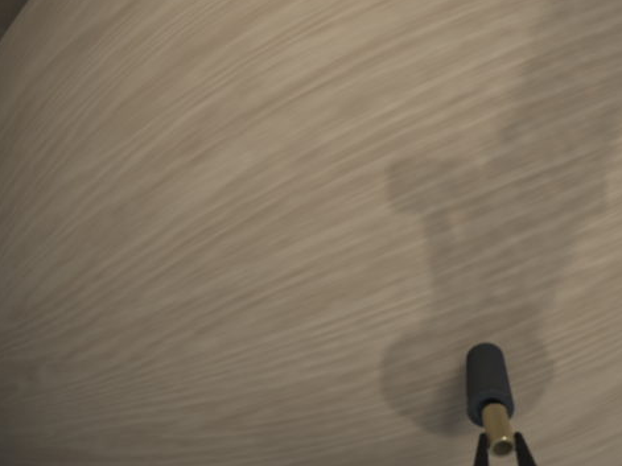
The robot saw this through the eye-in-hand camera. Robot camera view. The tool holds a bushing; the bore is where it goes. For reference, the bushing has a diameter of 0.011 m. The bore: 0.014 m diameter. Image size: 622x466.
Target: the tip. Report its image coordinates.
(494, 413)
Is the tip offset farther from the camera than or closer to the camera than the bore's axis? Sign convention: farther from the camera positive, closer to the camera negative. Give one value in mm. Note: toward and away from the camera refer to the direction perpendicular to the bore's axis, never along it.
-7.6
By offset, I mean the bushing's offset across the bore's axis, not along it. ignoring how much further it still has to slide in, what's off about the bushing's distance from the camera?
it's too close
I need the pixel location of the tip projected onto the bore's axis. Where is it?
(492, 426)
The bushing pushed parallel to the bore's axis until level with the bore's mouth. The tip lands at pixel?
(492, 397)
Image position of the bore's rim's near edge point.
(489, 398)
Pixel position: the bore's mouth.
(490, 410)
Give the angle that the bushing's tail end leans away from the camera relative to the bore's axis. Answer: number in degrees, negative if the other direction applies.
2
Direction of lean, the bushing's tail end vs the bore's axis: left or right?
Right
